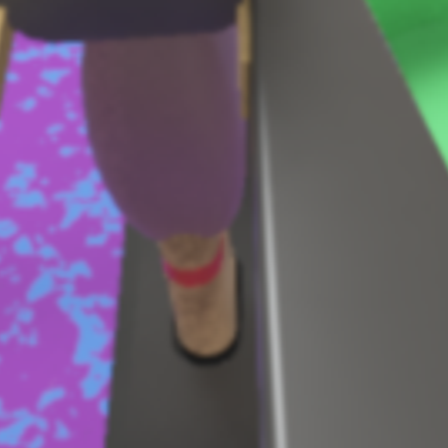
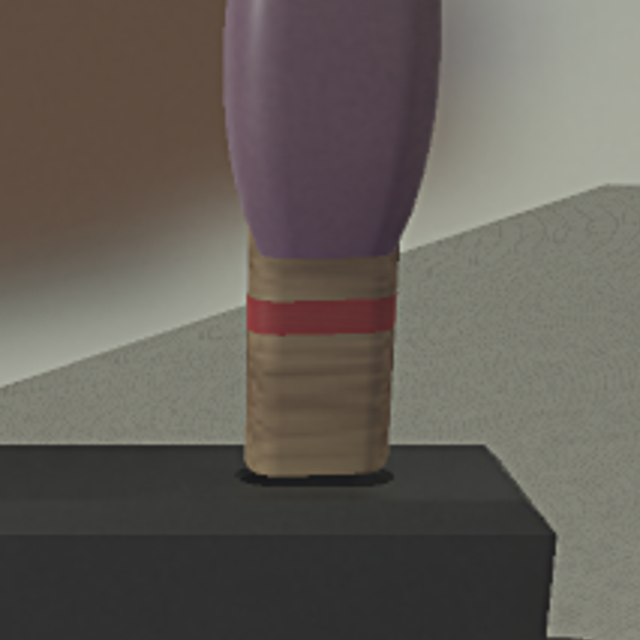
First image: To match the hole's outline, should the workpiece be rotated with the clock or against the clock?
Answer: with
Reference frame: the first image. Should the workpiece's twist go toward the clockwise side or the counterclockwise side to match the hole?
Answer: clockwise
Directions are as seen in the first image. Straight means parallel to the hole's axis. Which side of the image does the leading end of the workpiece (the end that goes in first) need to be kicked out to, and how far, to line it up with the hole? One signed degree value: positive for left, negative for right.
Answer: 4°
